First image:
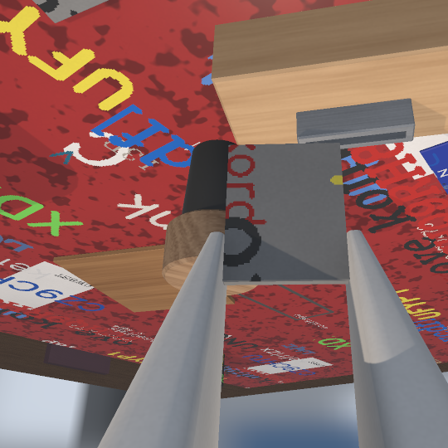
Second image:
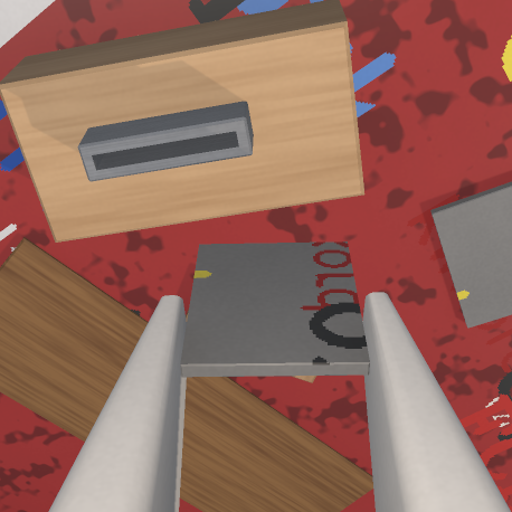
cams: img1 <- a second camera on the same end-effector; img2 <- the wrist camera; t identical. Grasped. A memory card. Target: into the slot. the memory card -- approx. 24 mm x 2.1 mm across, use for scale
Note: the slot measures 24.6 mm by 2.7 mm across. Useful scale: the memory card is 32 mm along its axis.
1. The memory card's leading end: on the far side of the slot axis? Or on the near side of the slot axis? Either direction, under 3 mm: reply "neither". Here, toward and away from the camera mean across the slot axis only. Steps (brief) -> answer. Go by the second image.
The second image: leading end at (273, 248), slot at (164, 151)
The first image: leading end at (284, 146), slot at (355, 140)
Let g be the gap along the axis, d the offset away from the second image's camera, and s the offset to the right in the second image
s ≈ 19.6 mm
In the second image it looks 9.2 mm out along the axis: 0.39 g + 0.9 d - 0.18 s = 9.2
In the first image it looks -0.7 mm out along the axis: 0.8 g - 0.57 d - 0.21 s = -0.7
Solving: g = 11.0 mm, d = 9.4 mm
Final answer: far side
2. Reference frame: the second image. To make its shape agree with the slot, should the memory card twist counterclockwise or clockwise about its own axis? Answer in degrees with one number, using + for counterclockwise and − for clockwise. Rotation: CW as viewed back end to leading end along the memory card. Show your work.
Across its leading end, its midline runs from (199, 249) to (347, 246)
Matched to the slot, that would run from (201, 258) to (346, 237)
So it's rolled about 9° clockwise
Final answer: 9
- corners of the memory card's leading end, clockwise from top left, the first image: (228, 144), (339, 142), (338, 148), (229, 150)
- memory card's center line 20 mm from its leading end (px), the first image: (285, 227)
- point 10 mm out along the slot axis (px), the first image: (358, 173)
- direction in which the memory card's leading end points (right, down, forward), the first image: [0.00, -0.90, 0.43]
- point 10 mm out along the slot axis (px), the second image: (157, 175)
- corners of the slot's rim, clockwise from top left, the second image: (91, 155), (236, 131), (239, 146), (96, 170)
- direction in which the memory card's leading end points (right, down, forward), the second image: [0.02, -0.57, 0.82]
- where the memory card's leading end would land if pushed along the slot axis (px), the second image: (272, 217)
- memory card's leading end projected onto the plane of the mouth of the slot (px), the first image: (283, 107)
